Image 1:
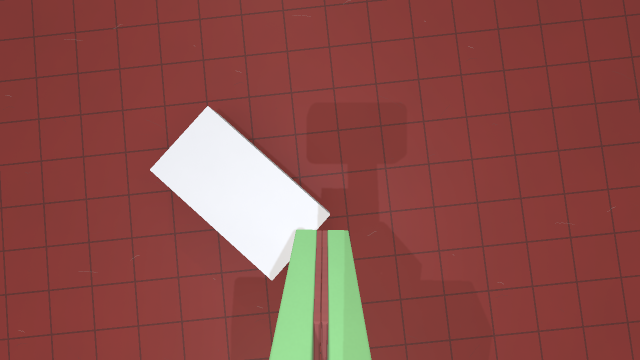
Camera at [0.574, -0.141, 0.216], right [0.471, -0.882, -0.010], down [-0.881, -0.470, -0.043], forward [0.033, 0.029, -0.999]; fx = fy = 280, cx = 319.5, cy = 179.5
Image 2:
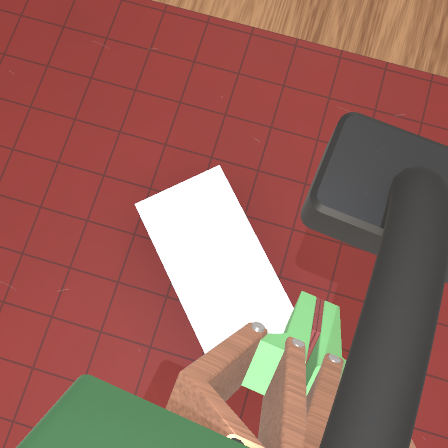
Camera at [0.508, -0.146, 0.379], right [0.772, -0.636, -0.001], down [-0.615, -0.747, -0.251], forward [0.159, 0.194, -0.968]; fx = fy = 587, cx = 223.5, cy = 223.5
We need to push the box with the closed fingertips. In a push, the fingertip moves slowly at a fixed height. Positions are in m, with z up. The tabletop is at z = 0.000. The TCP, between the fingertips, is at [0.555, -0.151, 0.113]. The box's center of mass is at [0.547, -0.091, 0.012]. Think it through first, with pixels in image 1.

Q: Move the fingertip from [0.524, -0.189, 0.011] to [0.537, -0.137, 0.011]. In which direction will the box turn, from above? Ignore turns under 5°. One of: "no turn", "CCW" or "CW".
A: Center of mass: [244, 192]
Path: [348, 284] to [292, 233]
Looking along the push, its line passes 0.001 m right of the center of mass.
That leaves almost no lever to turn it.
Answer: no turn
